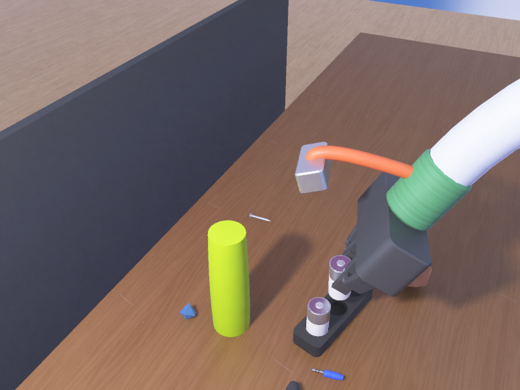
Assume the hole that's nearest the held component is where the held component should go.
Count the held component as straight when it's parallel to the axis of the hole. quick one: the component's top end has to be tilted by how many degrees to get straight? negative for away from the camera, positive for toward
-4°
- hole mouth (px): (335, 306)
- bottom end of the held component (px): (339, 291)
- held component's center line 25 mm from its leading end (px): (340, 278)
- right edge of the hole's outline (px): (347, 308)
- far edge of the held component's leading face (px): (340, 283)
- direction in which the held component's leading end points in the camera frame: [0.07, 0.76, 0.64]
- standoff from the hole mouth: 27.5 mm
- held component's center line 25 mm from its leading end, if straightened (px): (341, 276)
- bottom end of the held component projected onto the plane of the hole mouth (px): (337, 307)
